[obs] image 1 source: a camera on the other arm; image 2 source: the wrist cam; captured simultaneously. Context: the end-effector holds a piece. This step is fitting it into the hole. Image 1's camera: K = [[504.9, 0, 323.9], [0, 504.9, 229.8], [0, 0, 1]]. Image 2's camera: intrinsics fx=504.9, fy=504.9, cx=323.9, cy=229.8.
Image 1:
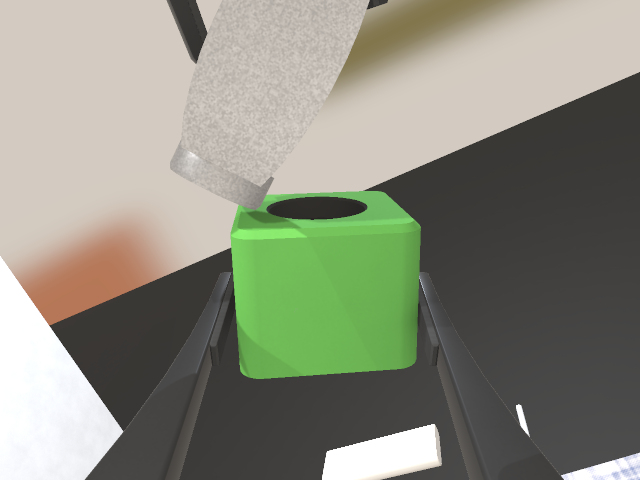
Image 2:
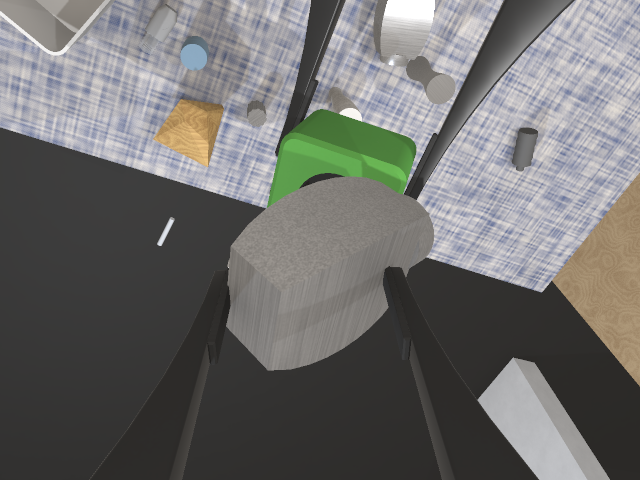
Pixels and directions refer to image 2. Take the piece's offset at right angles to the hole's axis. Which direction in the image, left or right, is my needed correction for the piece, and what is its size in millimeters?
Left, 27 mm

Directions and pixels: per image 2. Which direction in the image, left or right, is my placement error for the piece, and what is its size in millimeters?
Right, 27 mm

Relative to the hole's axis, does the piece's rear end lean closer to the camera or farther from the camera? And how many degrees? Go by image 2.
farther, 11.0 deg
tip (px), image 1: (214, 188)
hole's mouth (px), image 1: (317, 207)
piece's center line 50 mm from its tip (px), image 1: (299, 13)
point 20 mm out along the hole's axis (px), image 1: (315, 135)
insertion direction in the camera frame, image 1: [0.02, 0.96, 0.27]
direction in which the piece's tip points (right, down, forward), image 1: [-0.45, 0.89, 0.06]
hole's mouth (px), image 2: (331, 209)
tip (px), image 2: (404, 227)
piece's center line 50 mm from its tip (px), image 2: (299, 283)
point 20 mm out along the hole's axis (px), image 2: (317, 232)
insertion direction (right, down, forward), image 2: [0.25, -0.43, 0.86]
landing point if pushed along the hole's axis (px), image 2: (407, 218)
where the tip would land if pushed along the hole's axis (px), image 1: (216, 216)
